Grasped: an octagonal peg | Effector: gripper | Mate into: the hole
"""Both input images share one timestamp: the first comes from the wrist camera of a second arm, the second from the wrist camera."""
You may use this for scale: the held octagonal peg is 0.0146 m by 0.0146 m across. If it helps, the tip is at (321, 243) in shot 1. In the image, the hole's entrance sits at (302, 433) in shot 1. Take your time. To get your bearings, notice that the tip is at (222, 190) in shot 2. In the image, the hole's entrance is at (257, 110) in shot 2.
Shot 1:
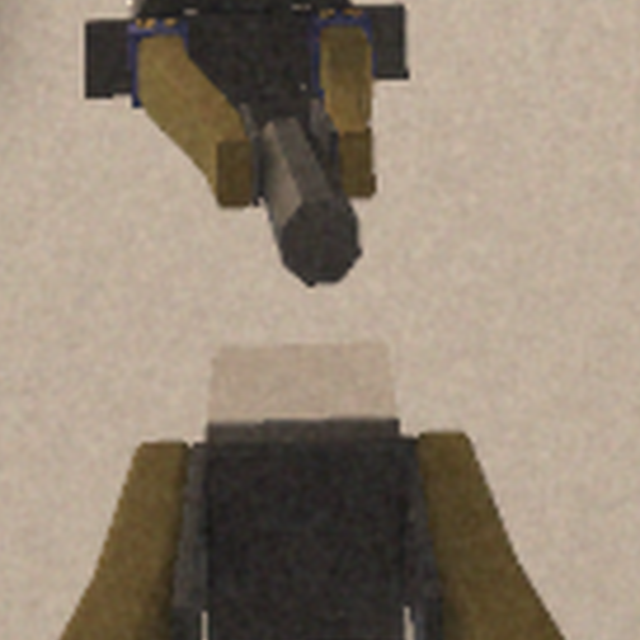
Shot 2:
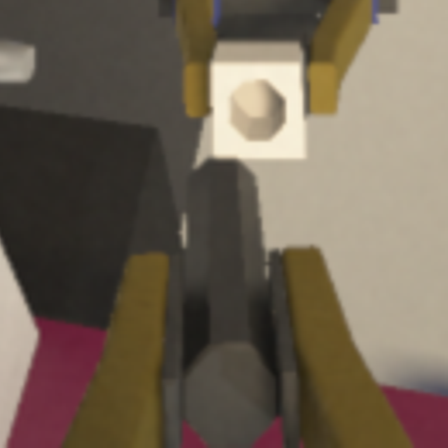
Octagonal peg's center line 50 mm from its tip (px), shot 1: (289, 163)
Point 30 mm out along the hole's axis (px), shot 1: (299, 326)
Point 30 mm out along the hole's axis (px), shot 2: (250, 157)
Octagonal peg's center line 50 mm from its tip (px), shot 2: (228, 356)
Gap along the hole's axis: 54.0 mm
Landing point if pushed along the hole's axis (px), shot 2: (240, 98)
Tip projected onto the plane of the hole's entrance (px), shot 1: (333, 410)
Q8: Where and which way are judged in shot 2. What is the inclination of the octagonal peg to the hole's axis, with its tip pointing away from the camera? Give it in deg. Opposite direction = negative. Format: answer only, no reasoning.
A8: -2
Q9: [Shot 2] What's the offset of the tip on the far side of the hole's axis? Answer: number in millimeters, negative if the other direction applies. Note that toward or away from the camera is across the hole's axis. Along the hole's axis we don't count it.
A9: -1.9
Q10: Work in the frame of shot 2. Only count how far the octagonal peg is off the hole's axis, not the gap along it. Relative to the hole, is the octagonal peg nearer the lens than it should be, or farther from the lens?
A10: Nearer
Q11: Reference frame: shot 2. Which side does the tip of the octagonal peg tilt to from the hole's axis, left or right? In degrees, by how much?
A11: Left, 7°
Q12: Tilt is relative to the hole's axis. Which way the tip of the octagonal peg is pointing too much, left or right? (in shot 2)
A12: It points too much to the left.
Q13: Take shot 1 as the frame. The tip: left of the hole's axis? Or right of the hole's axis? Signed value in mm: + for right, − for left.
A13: +4.4
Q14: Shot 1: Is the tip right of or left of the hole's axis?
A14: Right
